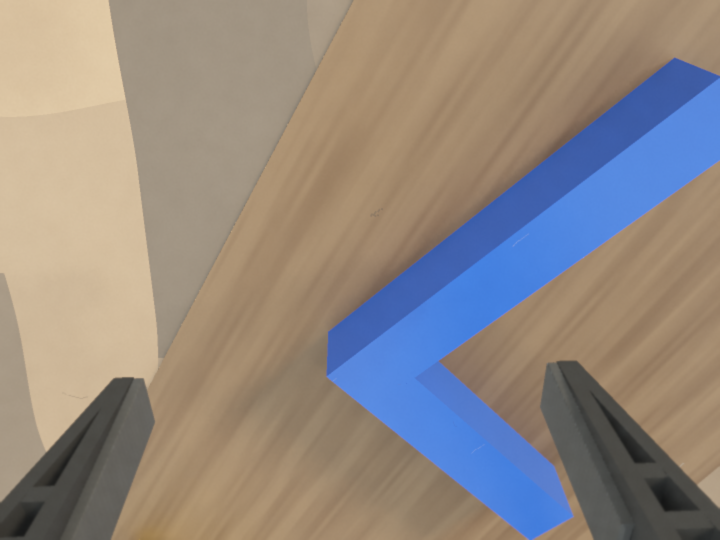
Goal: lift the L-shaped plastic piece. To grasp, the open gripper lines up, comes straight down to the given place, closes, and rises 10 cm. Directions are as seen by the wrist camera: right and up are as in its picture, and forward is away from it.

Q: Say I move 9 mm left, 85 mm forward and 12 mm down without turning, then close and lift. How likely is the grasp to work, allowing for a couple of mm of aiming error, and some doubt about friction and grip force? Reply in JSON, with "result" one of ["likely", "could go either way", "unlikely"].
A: {"result": "unlikely"}

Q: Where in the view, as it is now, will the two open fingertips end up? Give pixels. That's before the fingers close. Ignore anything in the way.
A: (209, 380) and (439, 372)

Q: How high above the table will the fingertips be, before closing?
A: 6 mm
